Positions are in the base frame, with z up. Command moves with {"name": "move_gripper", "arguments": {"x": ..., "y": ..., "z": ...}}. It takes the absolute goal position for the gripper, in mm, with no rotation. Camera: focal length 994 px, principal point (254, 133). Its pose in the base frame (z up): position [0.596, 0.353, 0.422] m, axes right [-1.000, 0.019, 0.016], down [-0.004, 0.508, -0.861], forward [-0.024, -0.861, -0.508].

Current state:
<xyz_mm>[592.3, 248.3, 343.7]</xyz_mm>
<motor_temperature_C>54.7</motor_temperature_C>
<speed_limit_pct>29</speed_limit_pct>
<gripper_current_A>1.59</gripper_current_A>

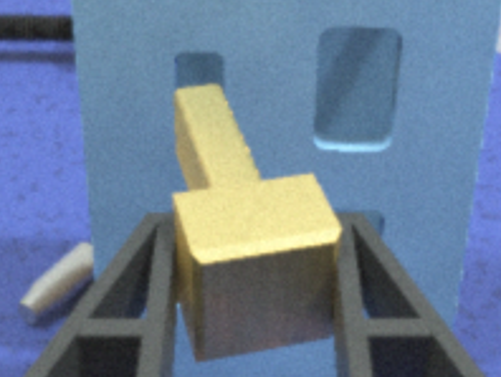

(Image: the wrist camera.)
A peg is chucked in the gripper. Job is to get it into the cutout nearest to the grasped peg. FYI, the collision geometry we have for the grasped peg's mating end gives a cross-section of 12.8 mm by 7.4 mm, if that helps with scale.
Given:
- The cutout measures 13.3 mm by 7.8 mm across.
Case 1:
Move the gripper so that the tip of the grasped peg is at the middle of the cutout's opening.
{"name": "move_gripper", "arguments": {"x": 592.2, "y": 238.5, "z": 343.8}}
